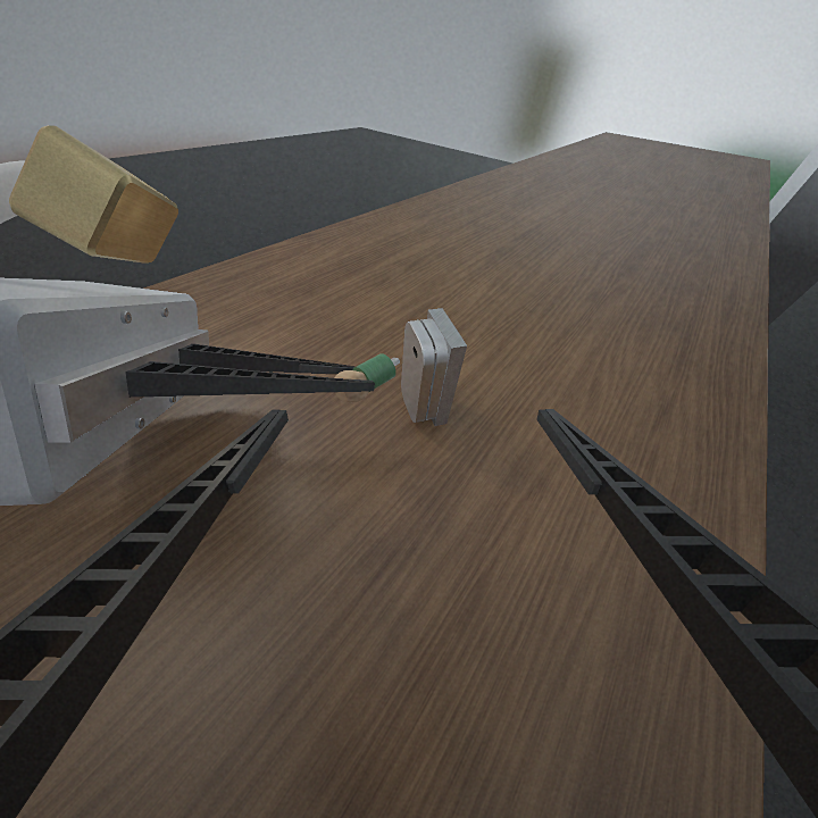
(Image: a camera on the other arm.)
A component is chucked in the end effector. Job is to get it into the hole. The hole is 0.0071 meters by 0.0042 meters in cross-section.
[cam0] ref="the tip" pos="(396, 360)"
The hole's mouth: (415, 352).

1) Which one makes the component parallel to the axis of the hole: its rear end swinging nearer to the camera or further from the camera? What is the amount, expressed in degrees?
Further, 20 degrees
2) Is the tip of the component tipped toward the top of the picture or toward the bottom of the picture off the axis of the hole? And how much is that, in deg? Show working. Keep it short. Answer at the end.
Tip at (396, 360)
30 mm back along its center line: (355, 383)
If it were straight, that would be at (345, 368)
The difference has a component of 15.9 px toward the bottom of the picture
At about 1.82 px/mm, that's 15.9 / 1.82 = 8.7 mm
Its rear end leans asin(8.7 / 30) = 17° that way, so its tip points toward the top of the picture
Final answer: Up, 17 degrees
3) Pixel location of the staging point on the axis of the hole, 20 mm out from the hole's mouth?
(381, 357)
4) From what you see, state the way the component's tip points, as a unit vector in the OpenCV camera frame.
[0.73, -0.48, 0.48]
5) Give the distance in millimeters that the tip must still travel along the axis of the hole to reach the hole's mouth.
11.0 mm
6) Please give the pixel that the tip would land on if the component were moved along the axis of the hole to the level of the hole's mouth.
(414, 357)
